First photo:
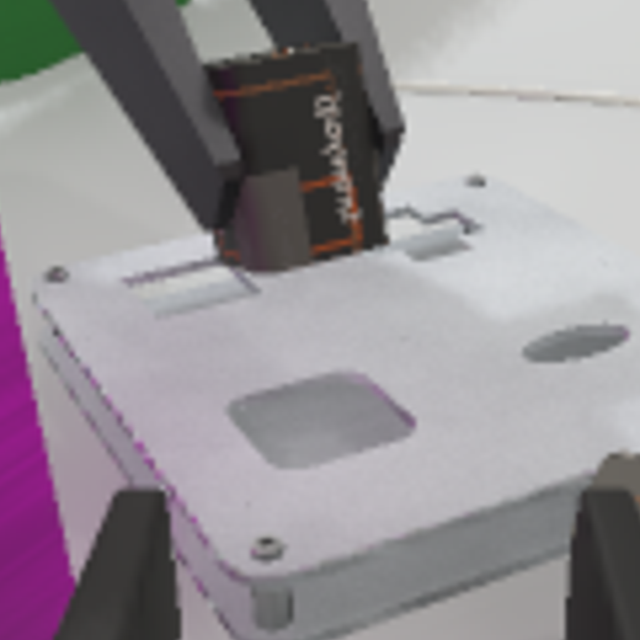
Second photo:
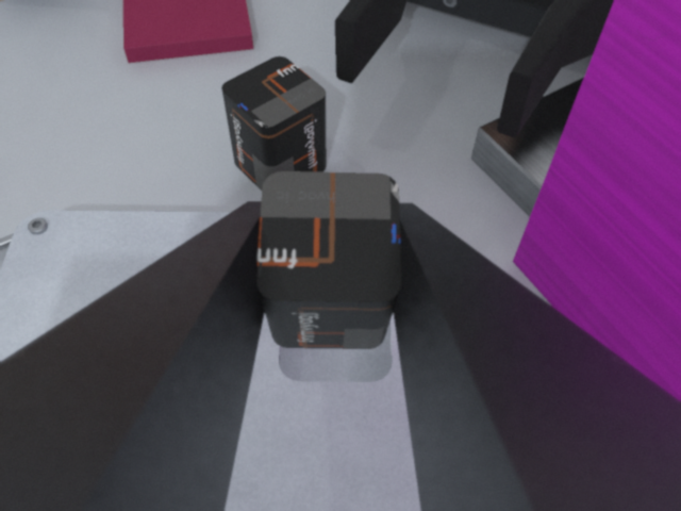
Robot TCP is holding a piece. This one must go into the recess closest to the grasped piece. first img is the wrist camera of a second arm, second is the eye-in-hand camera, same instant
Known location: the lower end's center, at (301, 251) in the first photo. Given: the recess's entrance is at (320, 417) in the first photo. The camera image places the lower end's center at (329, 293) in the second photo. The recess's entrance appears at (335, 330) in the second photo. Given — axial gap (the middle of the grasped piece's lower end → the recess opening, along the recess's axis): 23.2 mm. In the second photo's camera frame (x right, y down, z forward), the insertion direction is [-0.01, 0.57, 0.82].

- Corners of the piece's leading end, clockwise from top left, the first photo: (211, 259), (335, 229), (396, 243), (262, 277)
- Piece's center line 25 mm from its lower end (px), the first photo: (268, 61)
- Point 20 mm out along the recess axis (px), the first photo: (311, 289)
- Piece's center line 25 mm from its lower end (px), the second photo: (329, 236)
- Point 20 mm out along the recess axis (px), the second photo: (336, 277)
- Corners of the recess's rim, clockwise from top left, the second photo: (283, 283), (388, 284), (392, 382), (277, 381)
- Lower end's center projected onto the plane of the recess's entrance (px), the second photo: (329, 354)
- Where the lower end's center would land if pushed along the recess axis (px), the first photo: (312, 399)
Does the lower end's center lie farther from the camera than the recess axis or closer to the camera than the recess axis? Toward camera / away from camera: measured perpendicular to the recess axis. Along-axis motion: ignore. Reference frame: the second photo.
Closer
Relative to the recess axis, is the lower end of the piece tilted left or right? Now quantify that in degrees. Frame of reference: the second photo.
0°
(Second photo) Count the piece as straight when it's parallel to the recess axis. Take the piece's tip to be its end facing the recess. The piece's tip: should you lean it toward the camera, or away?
toward
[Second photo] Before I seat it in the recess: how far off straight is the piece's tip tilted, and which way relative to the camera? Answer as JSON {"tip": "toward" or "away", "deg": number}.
{"tip": "away", "deg": 13}
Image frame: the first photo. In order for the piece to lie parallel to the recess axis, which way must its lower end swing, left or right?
Left
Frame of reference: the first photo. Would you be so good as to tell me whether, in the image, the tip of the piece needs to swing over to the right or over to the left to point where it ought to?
It needs to swing 6° over to the left.
